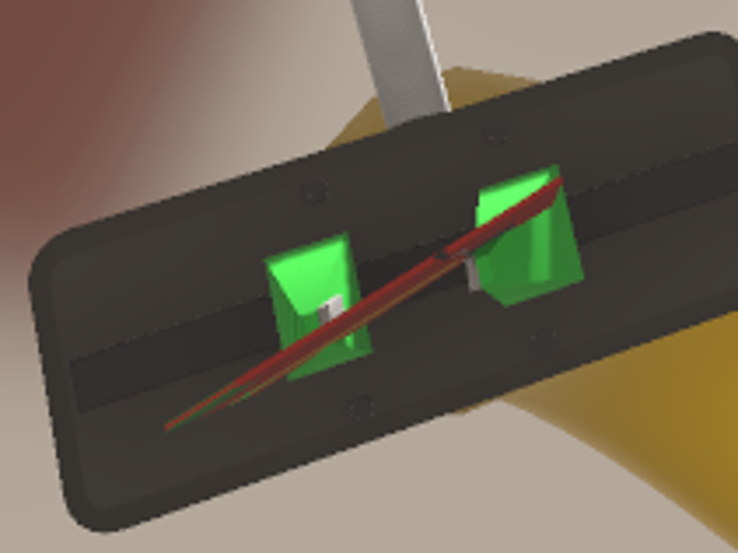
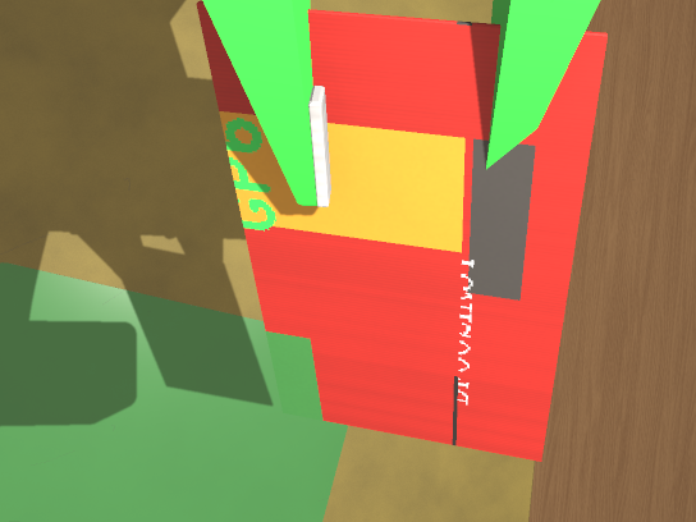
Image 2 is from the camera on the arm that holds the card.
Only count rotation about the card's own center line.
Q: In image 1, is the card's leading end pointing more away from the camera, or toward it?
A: toward

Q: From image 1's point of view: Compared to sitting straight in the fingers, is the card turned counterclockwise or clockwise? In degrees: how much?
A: counterclockwise, 14.8°

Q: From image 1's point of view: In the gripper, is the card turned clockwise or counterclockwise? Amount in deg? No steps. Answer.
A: counterclockwise, 14.8°

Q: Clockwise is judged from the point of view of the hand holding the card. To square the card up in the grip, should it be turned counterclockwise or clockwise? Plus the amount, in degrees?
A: counterclockwise, 14.8°

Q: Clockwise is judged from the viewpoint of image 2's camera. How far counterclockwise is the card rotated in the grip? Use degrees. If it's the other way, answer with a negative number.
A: -14.8
